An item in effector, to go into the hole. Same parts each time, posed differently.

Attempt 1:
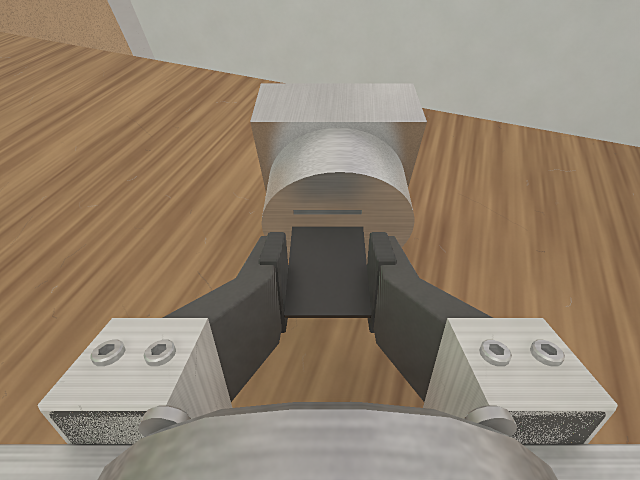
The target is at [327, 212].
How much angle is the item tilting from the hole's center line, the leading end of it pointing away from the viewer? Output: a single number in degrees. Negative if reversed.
0

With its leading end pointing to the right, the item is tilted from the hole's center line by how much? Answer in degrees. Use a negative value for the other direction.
0

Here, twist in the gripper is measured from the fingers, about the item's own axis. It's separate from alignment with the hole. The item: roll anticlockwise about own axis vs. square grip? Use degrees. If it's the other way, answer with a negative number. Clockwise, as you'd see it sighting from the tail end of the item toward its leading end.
0

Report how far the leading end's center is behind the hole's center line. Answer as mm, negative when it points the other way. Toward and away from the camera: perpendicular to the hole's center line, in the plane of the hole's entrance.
0.0

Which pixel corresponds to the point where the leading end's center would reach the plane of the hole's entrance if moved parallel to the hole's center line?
[327, 212]

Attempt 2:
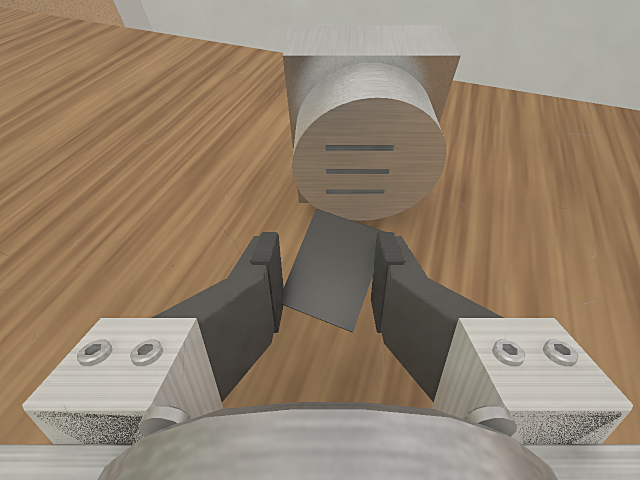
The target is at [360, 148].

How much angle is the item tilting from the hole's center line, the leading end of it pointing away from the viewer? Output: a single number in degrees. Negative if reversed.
-21

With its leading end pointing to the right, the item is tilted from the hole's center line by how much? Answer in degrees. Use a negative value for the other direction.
24

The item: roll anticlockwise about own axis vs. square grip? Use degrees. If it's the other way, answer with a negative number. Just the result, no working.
4

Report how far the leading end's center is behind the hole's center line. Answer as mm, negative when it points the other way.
7.0

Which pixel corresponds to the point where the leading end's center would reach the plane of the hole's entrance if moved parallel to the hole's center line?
[347, 165]

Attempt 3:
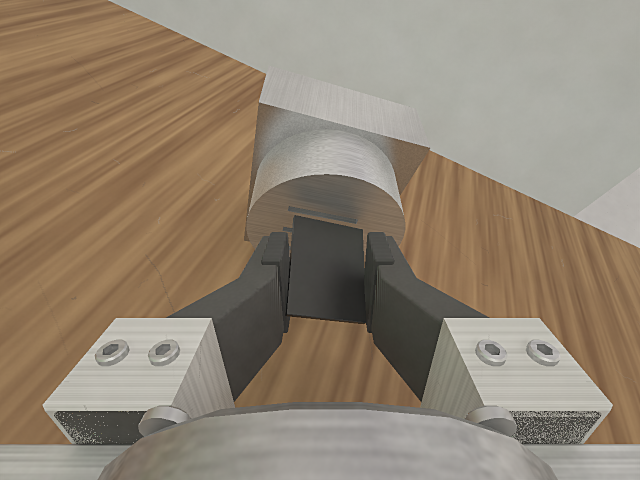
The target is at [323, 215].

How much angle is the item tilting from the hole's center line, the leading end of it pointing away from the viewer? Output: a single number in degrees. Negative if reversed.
-10

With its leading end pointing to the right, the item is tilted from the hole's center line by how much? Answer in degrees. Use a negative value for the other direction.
1

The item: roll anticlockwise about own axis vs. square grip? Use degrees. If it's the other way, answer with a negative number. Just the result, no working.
-20

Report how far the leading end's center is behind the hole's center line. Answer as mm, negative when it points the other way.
0.6

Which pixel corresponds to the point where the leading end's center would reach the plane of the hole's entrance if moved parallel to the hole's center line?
[328, 216]

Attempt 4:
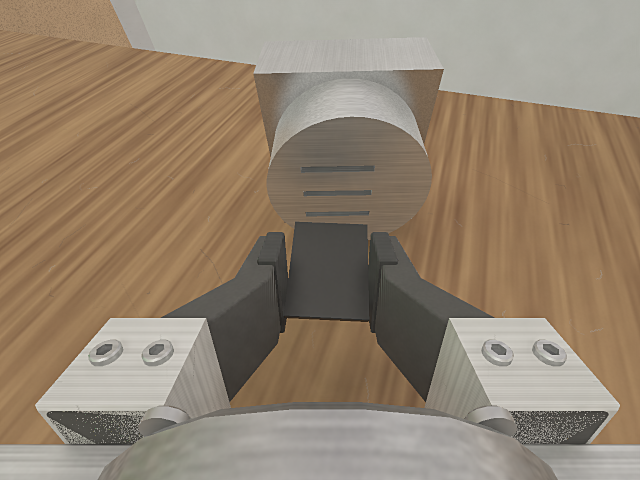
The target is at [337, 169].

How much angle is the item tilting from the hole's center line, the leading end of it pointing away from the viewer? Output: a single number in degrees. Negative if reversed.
-8

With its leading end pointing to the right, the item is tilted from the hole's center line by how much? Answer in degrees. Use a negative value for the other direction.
3

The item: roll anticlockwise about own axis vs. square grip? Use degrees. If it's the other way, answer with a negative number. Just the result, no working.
0

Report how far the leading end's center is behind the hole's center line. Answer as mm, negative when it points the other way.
12.6

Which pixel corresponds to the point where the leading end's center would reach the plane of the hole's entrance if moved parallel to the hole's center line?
[330, 197]

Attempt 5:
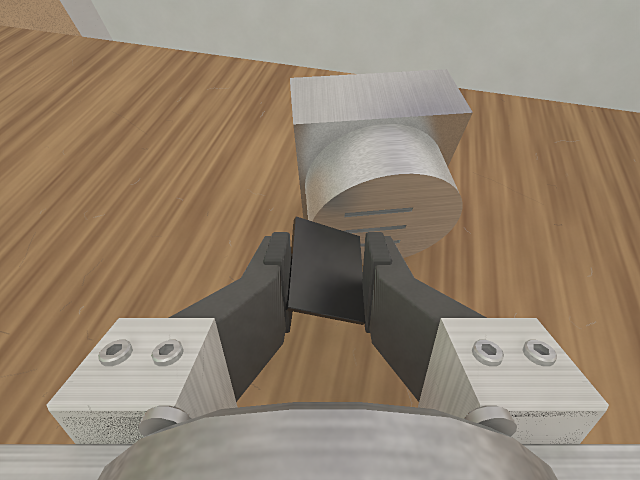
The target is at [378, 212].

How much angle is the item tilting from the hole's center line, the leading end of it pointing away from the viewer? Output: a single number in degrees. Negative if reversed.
6

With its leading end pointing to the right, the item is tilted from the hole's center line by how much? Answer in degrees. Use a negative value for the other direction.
5

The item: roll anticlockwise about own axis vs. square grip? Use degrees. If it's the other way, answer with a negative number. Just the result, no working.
-26

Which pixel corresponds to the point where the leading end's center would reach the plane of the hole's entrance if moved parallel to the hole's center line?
[326, 217]

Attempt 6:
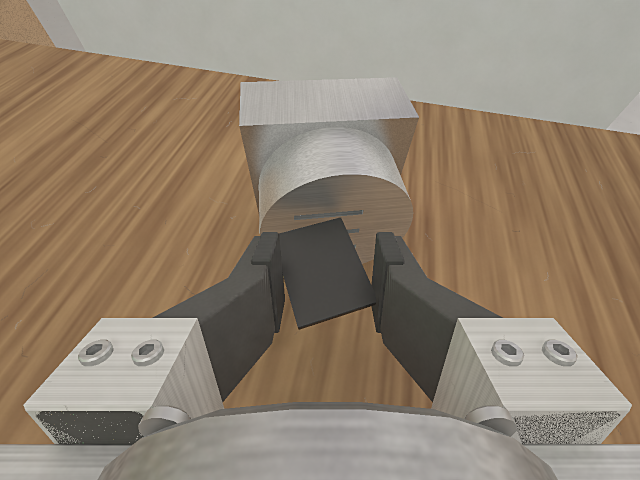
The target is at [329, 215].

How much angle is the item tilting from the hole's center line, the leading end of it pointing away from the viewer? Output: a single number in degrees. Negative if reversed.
-3

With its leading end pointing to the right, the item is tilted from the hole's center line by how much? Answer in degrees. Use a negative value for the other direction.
-10

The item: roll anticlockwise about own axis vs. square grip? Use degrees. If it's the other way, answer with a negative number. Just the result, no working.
-1

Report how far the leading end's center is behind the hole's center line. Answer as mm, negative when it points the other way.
-0.9

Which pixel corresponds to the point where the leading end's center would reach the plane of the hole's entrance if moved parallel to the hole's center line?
[305, 217]

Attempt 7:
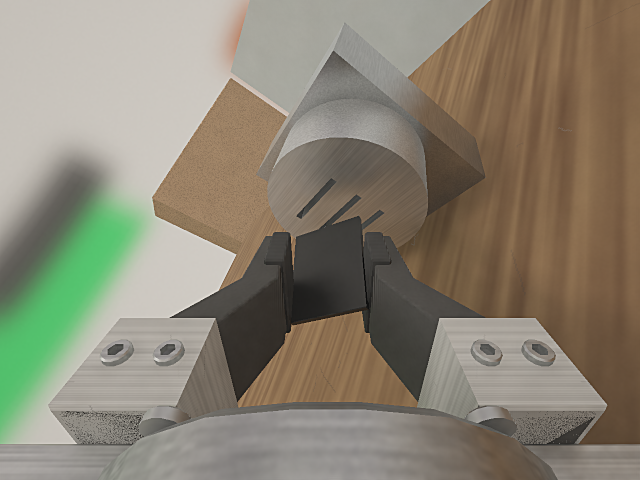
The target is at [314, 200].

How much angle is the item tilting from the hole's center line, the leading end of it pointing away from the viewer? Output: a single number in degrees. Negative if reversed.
0

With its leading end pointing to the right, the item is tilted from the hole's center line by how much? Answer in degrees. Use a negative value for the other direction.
-9

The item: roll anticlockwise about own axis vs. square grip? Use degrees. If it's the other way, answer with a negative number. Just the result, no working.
28

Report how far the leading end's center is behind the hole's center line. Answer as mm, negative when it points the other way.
0.9

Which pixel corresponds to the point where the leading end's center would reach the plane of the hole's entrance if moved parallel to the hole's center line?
[332, 206]
